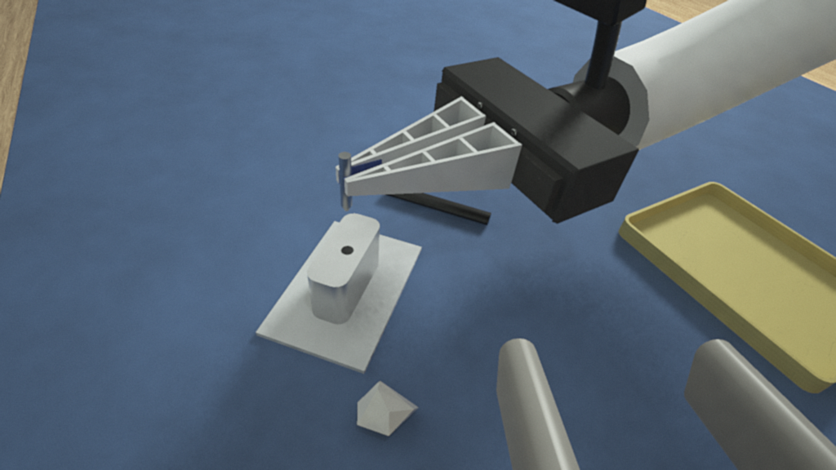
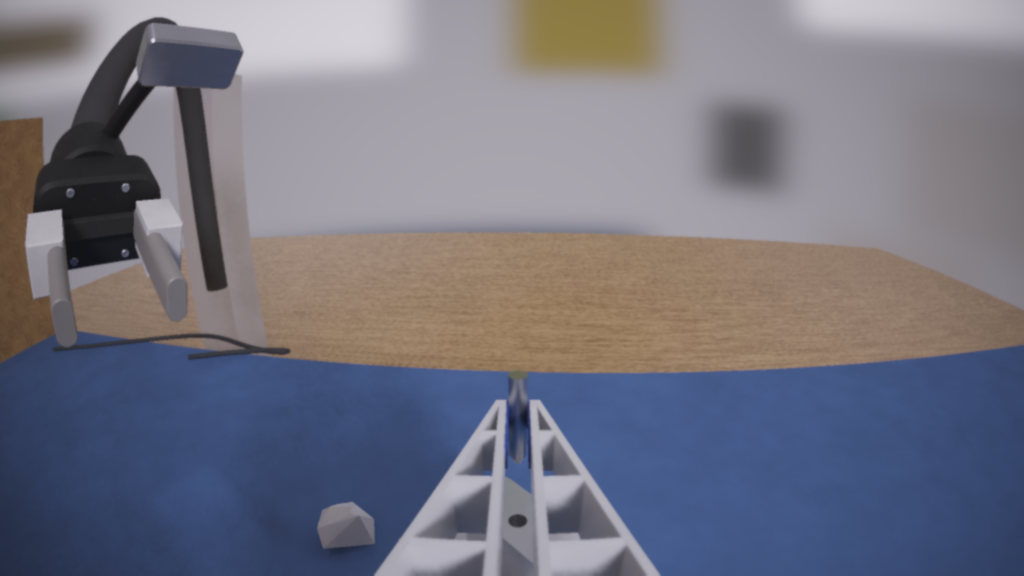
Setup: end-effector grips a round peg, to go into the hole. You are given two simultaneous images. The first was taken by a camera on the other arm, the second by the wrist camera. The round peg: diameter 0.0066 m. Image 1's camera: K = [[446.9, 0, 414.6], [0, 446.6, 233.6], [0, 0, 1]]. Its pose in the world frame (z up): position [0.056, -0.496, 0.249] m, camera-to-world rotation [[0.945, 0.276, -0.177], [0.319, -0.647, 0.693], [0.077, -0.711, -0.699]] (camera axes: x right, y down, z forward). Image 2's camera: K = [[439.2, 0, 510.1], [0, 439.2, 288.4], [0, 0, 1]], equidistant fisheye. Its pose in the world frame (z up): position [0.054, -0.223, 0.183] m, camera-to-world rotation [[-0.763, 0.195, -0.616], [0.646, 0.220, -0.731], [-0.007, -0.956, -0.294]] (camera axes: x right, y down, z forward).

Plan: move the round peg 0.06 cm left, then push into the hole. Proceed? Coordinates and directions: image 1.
Yes. It's already straight, so go ahead.
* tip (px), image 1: (346, 209)
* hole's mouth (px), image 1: (347, 250)
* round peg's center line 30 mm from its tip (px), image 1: (345, 167)
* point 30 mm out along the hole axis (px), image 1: (345, 215)
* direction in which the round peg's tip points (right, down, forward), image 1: [-0.08, 0.71, 0.70]
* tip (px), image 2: (517, 461)
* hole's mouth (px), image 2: (517, 520)
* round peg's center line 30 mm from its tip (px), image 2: (518, 394)
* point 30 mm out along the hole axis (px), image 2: (517, 468)
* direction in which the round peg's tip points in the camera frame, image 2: [0.01, 0.95, 0.30]
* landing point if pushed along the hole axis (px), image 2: (517, 521)
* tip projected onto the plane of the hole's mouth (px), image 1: (348, 250)
